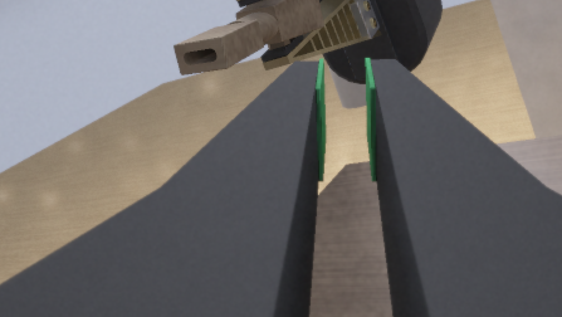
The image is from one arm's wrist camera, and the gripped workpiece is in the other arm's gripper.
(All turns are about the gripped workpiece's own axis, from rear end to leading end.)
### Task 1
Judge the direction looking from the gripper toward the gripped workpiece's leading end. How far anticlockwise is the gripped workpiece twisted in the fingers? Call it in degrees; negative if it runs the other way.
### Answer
+7
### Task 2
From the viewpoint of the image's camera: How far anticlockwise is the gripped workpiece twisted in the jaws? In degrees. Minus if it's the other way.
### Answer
-7
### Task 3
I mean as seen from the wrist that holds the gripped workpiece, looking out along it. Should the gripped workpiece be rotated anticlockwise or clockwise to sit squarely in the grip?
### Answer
clockwise
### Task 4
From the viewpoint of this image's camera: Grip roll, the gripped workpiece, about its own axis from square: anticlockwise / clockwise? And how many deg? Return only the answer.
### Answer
7 degrees clockwise
